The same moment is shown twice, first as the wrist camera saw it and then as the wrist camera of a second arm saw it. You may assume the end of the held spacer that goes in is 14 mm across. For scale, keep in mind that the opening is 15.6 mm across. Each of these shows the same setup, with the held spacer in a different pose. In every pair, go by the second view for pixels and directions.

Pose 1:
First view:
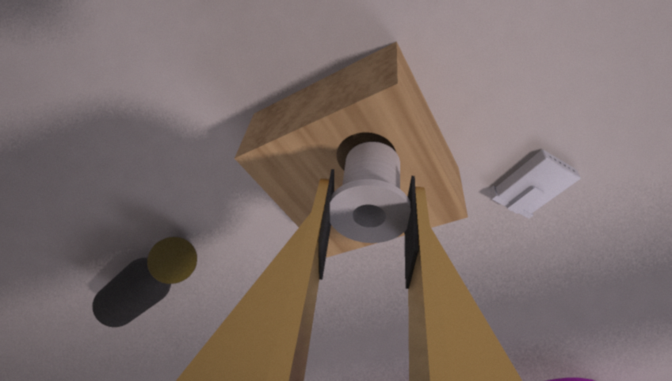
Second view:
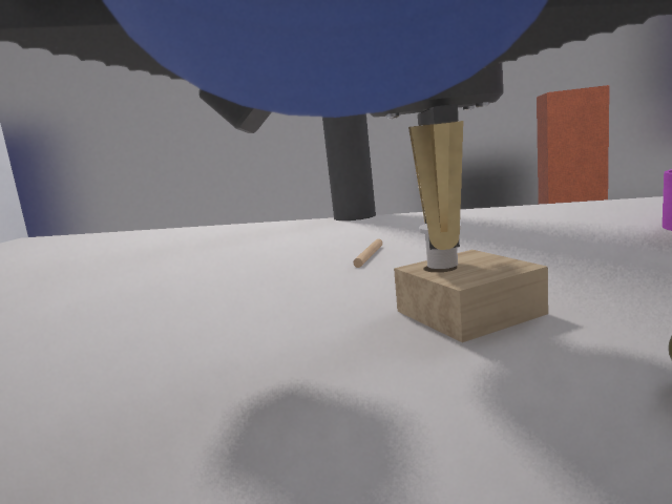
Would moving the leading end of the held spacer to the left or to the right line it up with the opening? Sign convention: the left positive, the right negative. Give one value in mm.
1.2
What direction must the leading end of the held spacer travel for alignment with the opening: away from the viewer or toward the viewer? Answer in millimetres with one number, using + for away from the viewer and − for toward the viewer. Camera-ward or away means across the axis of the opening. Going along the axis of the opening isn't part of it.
-1.9
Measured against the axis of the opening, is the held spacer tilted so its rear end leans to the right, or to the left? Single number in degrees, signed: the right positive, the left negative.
0
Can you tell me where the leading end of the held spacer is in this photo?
[442, 264]
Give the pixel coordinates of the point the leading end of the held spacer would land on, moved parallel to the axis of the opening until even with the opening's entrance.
[442, 266]
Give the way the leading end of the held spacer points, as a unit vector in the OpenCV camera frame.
[0.11, 0.97, 0.22]

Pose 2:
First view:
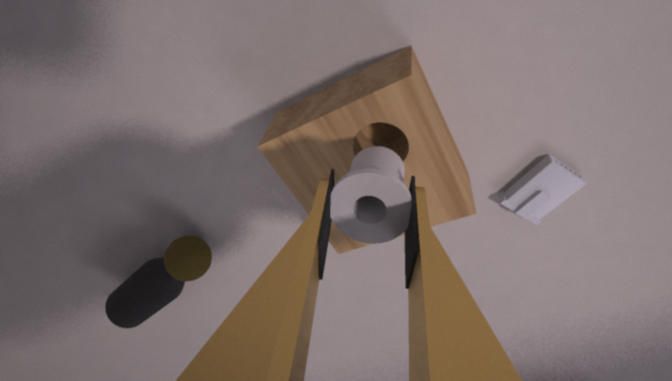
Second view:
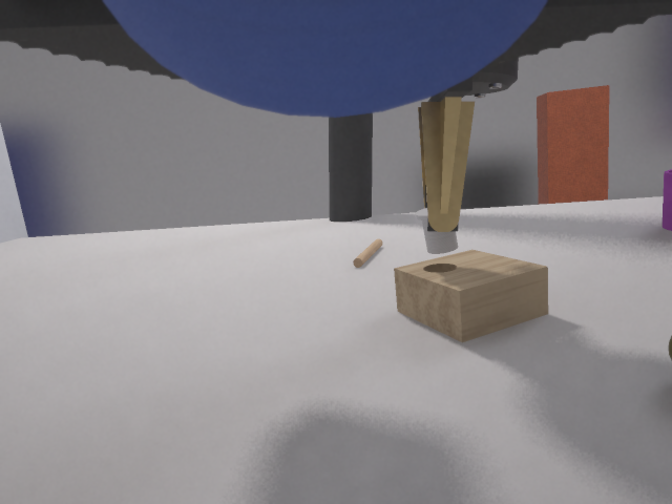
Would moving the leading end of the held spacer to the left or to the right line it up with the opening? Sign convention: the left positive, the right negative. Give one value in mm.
1.6
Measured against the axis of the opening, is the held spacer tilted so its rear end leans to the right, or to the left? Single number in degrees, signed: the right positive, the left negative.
-6
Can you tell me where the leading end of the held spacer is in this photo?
[442, 249]
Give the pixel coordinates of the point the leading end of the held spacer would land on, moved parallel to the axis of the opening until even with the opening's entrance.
[443, 267]
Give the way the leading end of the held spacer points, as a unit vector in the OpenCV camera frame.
[0.21, 0.95, 0.24]
